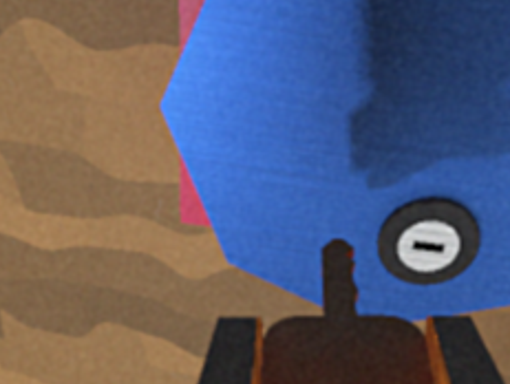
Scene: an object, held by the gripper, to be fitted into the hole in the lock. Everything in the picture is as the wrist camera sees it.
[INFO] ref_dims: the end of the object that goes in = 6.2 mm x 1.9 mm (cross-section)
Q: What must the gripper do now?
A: Swing the object's rear end 3 degrees left, pivoting on its tip. Roll it 7 degrees clockwise, as seen from its rear end. Move the object 17 mm right and 10 mm away from the camera. Then slide it straight in.
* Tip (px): (337, 243)
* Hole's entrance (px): (428, 246)
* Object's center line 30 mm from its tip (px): (344, 354)
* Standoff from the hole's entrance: 11 mm
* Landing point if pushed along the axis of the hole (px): (339, 208)
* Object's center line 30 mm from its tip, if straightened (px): (333, 357)
